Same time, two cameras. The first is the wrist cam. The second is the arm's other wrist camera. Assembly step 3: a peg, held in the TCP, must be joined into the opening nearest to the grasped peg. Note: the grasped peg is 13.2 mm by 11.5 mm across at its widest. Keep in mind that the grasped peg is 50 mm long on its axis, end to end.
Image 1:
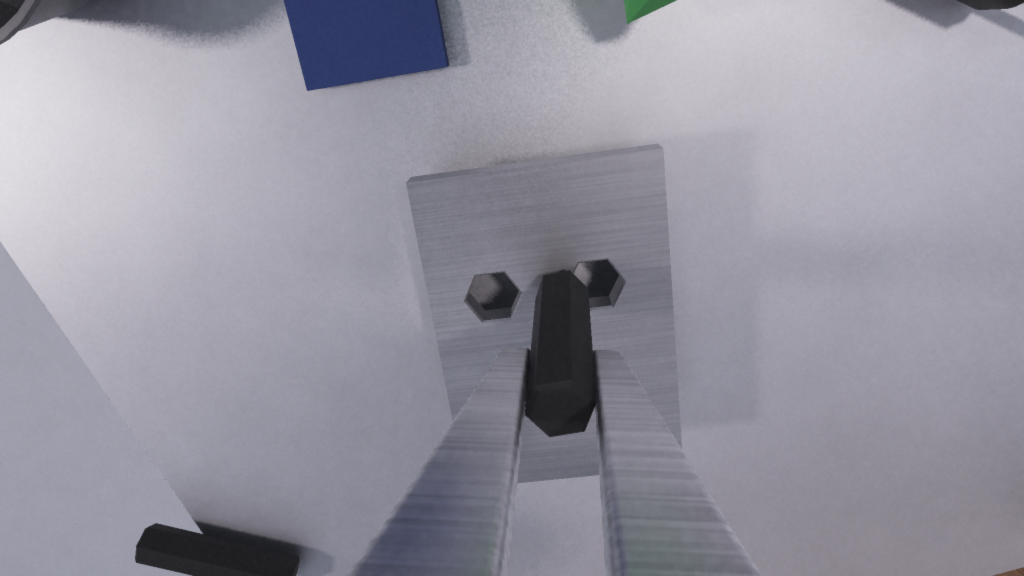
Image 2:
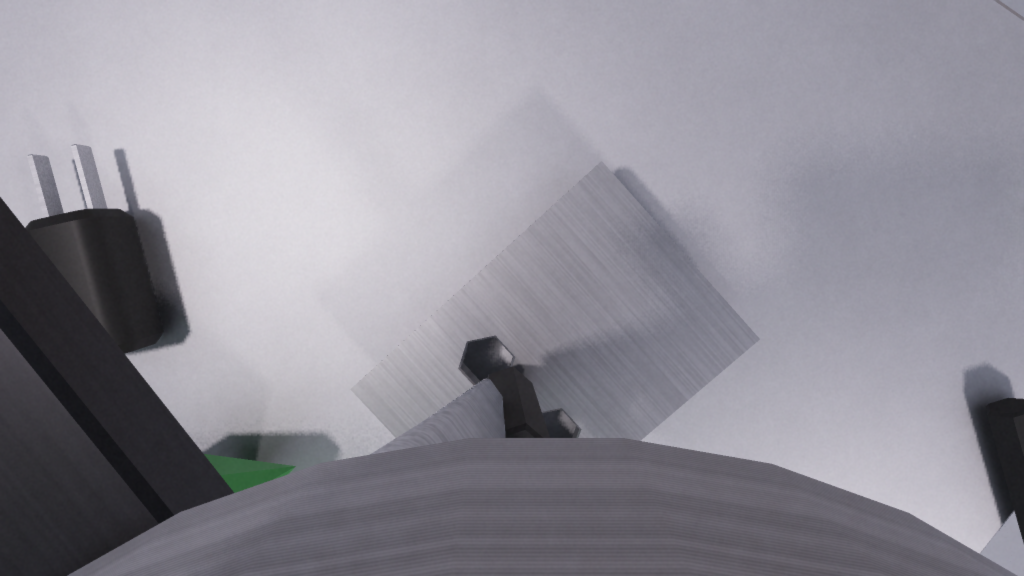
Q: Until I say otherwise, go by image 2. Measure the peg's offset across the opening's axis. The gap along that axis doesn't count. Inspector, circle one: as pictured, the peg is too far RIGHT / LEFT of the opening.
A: Right
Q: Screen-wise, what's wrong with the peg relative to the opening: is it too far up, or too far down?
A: It's too far down on the screen.
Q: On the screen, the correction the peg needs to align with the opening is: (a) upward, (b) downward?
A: (a) upward
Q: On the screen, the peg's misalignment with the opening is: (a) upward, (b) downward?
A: (b) downward
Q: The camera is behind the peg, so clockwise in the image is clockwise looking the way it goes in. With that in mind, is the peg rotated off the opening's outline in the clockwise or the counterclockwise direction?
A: It's rotated off in the counterclockwise direction.
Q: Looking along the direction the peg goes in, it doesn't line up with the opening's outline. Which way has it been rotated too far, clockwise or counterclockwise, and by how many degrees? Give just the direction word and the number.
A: counterclockwise 6
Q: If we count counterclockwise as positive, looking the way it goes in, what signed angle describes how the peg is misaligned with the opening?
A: 6°
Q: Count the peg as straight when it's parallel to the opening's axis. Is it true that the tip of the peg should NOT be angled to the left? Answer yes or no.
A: yes
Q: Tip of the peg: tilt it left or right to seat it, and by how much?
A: Right by 5°
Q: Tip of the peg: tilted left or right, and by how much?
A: Left by 5°
